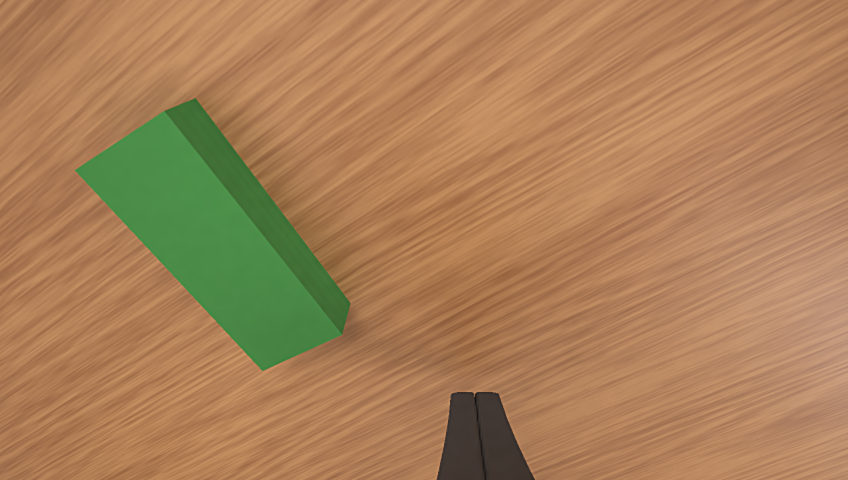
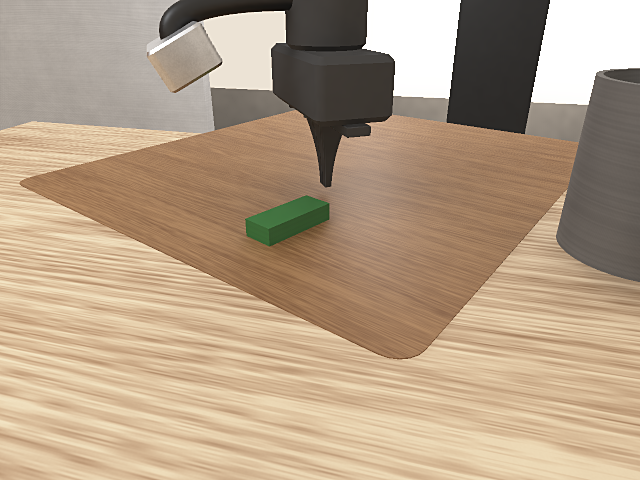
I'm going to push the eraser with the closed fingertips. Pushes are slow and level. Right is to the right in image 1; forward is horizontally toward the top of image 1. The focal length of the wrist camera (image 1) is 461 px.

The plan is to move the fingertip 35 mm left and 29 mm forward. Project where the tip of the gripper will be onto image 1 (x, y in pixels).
[314, 297]

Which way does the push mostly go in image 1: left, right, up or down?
left

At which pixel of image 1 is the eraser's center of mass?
[231, 245]

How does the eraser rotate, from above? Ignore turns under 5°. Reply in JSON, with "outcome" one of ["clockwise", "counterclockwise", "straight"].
{"outcome": "straight"}
